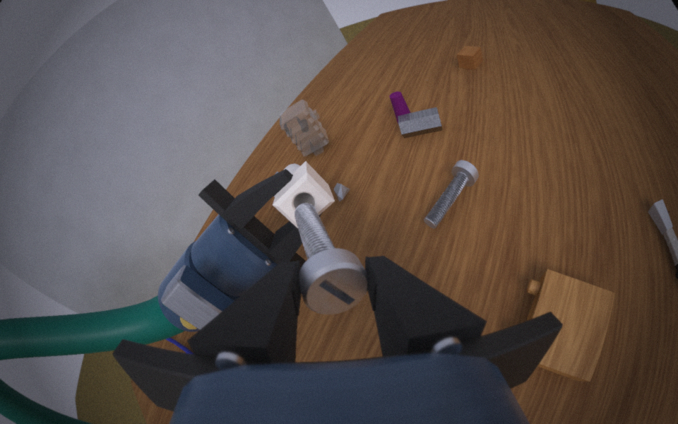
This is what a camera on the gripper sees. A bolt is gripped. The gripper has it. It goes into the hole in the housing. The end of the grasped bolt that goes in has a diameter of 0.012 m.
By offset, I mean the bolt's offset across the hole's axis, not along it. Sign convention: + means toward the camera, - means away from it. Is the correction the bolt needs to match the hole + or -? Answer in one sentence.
The correction is +.

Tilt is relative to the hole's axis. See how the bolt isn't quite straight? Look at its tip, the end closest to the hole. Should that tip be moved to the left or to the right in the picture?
Right

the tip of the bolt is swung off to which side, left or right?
left

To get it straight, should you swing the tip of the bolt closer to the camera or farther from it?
farther

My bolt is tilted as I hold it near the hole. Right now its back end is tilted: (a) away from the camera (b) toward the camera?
a

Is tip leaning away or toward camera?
toward
